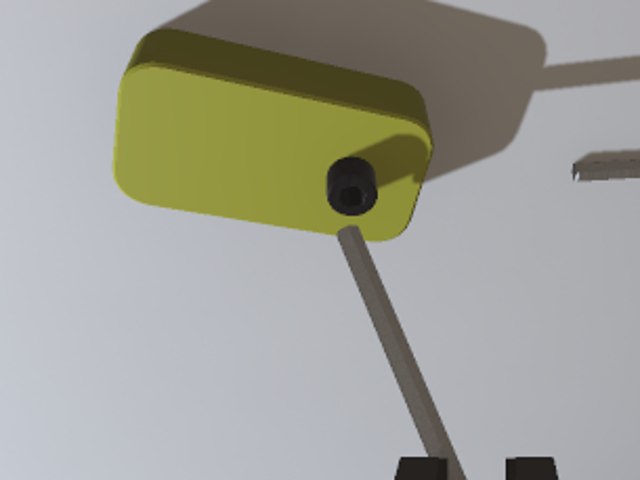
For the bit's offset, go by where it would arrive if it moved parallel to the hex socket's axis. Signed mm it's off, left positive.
1.1 mm
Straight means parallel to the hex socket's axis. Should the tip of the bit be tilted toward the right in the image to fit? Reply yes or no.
yes
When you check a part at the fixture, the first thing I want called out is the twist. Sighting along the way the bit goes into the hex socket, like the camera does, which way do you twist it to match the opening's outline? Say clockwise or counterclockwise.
clockwise
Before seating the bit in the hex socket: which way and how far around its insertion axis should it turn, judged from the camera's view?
clockwise 17°
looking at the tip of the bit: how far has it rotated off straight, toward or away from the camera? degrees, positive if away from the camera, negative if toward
-27°
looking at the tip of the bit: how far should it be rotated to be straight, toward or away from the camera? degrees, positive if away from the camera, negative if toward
+27°
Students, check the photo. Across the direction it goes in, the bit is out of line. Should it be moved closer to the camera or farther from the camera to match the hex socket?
Closer
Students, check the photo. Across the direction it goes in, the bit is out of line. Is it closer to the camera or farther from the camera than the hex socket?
Farther
